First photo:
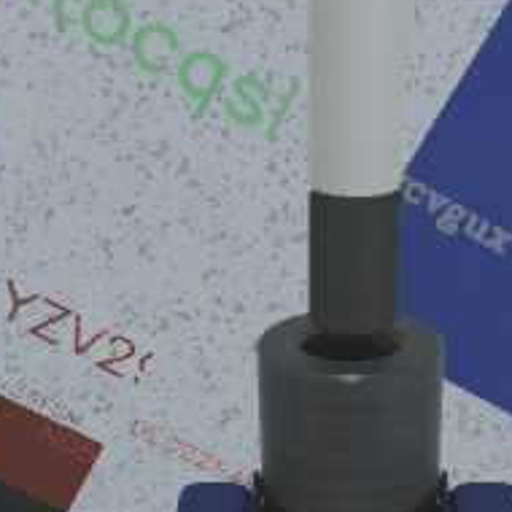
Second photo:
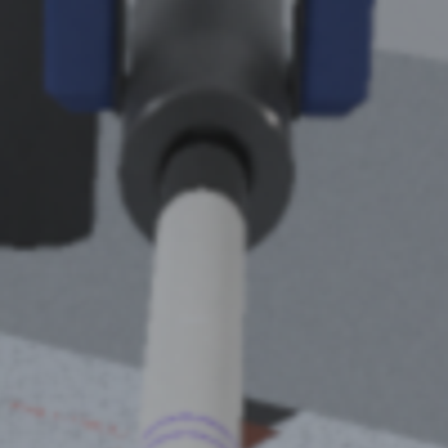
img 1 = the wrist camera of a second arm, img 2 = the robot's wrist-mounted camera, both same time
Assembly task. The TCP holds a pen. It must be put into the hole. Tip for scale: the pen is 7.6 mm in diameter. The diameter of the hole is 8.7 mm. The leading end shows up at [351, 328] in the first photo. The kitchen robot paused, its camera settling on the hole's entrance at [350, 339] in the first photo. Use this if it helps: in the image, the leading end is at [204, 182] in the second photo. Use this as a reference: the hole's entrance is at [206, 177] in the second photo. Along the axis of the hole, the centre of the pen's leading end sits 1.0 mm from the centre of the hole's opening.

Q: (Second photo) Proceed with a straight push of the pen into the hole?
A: Yes. It's lined up and straight, so push it straight in.
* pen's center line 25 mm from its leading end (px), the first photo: [357, 24]
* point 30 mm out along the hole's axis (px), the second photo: [203, 310]
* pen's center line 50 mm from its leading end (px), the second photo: [189, 425]
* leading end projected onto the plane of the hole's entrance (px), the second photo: [204, 177]
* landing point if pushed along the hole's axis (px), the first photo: [351, 339]
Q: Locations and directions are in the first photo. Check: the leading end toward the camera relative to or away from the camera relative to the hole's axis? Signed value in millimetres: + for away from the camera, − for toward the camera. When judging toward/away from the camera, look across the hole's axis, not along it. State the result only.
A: 0
